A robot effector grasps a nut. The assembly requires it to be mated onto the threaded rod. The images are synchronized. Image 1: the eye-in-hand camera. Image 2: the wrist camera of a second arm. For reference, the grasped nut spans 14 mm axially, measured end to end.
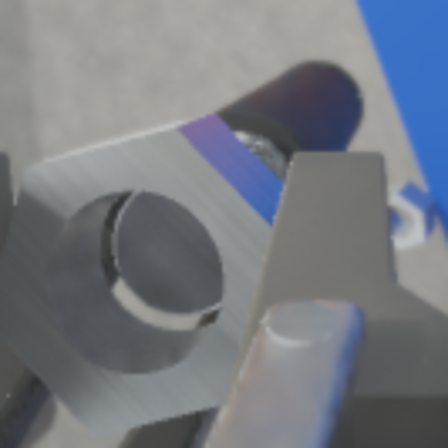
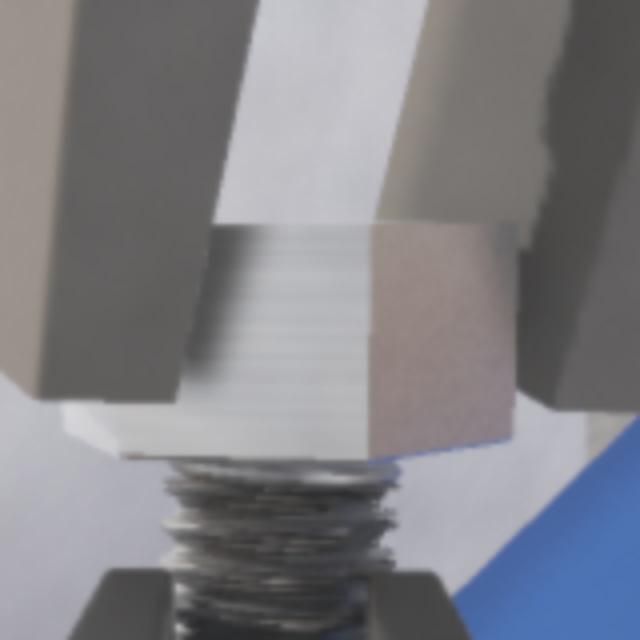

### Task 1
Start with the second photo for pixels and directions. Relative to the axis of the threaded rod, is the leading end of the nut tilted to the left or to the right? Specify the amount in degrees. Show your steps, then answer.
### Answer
Leading end at (282, 437)
10 mm back along its center line: (282, 281)
If it were straight, that would be at (293, 281)
The difference has a component of 10.1 px to the left
At about 15.69 px/mm, that's 10.1 / 15.69 = 0.6 mm
Its rear end leans asin(0.6 / 10) = 3° that way, so its leading end points to the right
=> right, 3°
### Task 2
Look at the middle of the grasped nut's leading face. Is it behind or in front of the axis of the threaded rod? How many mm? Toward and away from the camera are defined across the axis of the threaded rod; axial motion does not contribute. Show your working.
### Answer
The second photo: leading end at (282, 437), threaded rod at (283, 454)
The first photo: leading end at (178, 248), threaded rod at (183, 244)
Let g be the gap along the axis, d the offset away from the second photo's camera, and s the offset to the right in the second photo
s ≈ -0.1 mm
In the second photo it looks 1.1 mm out along the axis: 1.0 g + 0.09 d = 1.1
In the first photo it looks 0.7 mm out along the axis: 0.31 g - 0.94 d - 0.16 s = 0.7
Solving: g = 1.1 mm, d = -0.4 mm
=> in front, 0.4 mm
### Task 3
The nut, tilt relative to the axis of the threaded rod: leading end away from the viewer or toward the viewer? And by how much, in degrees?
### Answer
away, 2°
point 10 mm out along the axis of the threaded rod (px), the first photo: (160, 268)
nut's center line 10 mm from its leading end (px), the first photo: (147, 272)
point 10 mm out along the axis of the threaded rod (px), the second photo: (293, 299)
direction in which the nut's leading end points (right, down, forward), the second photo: [0.00, 0.99, 0.16]
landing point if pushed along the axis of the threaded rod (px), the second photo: (281, 454)
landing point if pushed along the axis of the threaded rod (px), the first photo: (181, 246)
